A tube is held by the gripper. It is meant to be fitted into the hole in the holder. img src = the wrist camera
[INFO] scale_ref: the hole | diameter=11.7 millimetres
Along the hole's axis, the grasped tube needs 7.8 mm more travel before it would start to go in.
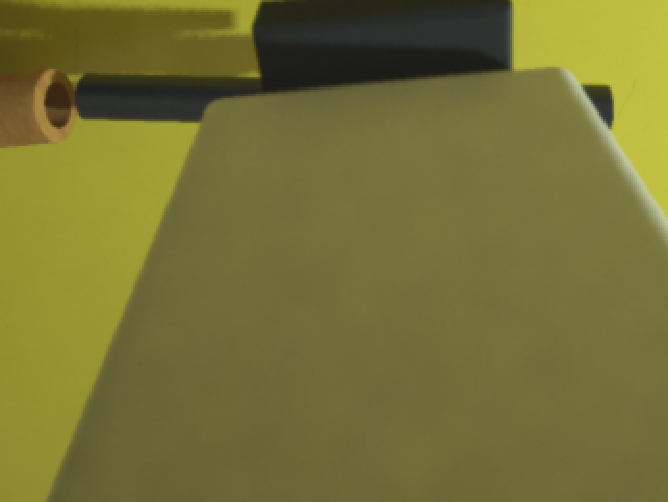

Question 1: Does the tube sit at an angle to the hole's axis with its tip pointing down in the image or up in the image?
up

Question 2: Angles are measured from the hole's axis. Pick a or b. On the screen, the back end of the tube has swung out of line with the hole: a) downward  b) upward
a

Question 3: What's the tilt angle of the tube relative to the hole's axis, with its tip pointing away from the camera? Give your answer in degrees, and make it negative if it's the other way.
1.2

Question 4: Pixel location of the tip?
[87, 96]

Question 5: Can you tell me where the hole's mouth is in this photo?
[57, 105]

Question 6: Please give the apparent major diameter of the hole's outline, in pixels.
47 px

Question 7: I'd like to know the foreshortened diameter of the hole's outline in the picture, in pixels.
27 px

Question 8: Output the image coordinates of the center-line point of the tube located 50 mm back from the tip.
[287, 101]

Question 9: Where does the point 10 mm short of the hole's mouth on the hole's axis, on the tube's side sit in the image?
[97, 100]

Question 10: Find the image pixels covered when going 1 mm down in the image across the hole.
4.1

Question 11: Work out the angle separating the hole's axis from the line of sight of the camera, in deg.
59.7°

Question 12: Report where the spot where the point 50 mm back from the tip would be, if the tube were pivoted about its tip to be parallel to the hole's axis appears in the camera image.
[287, 75]

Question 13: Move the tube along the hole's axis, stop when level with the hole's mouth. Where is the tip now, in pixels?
[57, 99]
